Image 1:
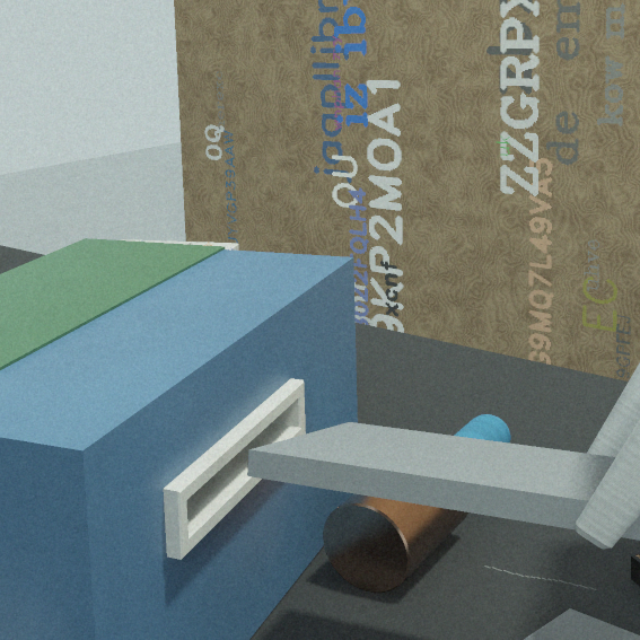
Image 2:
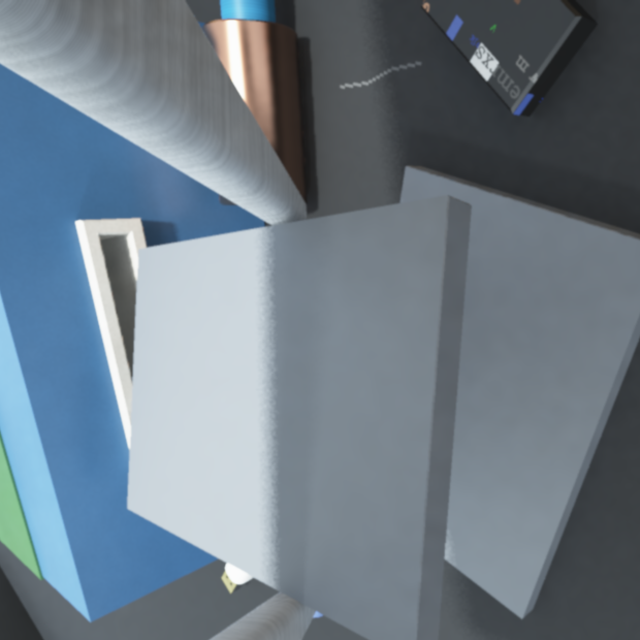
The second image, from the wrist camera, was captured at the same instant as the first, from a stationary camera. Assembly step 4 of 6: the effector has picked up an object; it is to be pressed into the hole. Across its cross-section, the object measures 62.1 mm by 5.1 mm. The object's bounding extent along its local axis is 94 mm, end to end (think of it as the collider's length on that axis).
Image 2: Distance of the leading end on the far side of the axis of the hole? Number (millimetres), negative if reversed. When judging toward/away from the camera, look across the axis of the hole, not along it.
-5

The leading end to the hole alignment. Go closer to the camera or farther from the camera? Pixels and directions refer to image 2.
farther

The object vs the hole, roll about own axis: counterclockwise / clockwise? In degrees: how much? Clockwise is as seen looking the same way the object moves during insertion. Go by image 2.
14.7 degrees clockwise

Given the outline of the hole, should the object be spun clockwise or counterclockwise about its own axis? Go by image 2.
counterclockwise

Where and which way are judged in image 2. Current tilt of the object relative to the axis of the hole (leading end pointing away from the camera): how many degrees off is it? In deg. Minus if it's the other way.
0.0

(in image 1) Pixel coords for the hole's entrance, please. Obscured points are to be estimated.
(250, 460)

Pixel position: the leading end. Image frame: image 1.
(303, 446)

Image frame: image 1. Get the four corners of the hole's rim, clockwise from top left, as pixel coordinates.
(187, 501), (299, 398), (300, 427), (189, 535)

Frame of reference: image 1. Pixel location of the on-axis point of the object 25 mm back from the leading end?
(419, 463)

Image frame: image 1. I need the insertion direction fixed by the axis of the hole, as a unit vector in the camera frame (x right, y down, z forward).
[-0.86, -0.04, 0.51]

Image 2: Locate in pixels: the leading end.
(143, 380)

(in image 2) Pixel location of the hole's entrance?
(143, 359)

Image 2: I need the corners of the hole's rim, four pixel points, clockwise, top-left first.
(99, 234), (130, 233), (181, 468), (155, 477)

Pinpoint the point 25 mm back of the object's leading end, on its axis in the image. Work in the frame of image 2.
(193, 389)

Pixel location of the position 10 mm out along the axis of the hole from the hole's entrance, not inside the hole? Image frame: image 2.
(160, 361)

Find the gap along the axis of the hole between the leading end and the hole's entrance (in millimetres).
14

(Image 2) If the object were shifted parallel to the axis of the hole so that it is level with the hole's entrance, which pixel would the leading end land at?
(120, 376)

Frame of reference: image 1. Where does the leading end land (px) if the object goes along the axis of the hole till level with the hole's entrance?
(243, 437)
